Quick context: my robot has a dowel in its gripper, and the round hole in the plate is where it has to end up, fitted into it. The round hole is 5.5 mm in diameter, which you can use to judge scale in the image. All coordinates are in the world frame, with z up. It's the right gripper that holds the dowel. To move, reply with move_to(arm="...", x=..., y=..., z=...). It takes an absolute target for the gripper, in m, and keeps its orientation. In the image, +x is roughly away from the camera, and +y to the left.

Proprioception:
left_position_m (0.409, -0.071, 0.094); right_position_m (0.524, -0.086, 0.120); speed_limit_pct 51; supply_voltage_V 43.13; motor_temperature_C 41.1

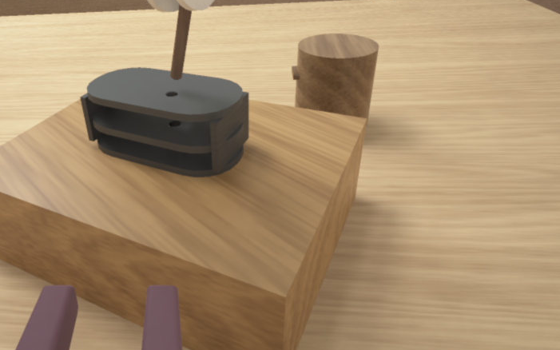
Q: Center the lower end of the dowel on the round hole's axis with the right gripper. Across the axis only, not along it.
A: move_to(arm="right", x=0.522, y=-0.084, z=0.120)
